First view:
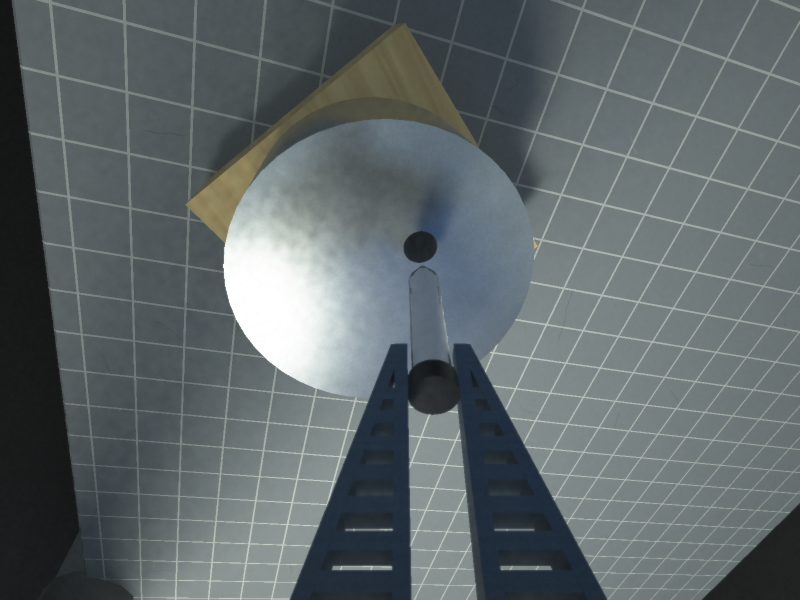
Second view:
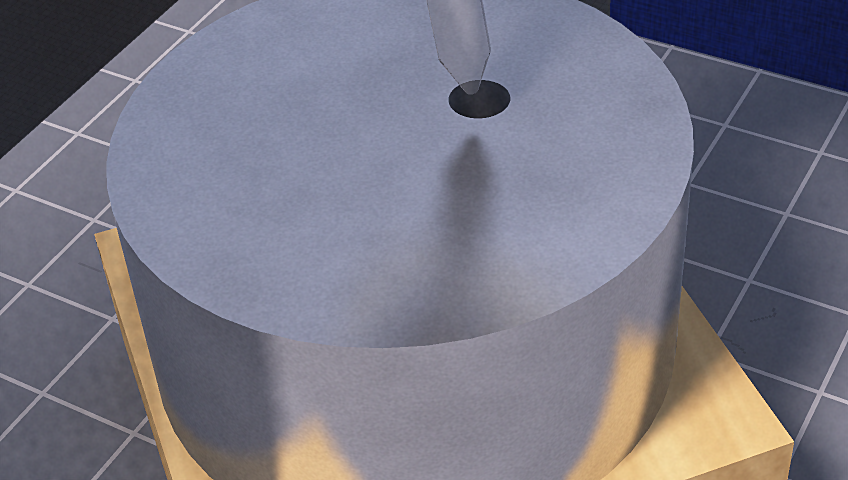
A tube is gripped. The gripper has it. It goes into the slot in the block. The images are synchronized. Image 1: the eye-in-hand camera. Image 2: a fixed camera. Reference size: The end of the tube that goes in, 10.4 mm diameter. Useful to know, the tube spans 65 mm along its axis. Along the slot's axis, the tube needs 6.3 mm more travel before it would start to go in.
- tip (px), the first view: (422,268)
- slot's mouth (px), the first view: (420,247)
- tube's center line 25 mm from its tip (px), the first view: (425,305)
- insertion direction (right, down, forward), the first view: [-0.12, -0.50, 0.86]
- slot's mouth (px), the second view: (479,98)
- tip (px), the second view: (471,90)
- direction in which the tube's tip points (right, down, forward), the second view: [0.17, 0.72, 0.67]
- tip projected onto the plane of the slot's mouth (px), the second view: (472,115)
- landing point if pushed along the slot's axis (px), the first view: (419,260)
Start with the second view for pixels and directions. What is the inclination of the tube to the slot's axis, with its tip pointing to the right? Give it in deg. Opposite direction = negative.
7
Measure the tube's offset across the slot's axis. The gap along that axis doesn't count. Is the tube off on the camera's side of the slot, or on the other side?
the camera's side
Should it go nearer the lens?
No
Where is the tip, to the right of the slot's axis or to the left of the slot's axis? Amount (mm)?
1.5 mm left
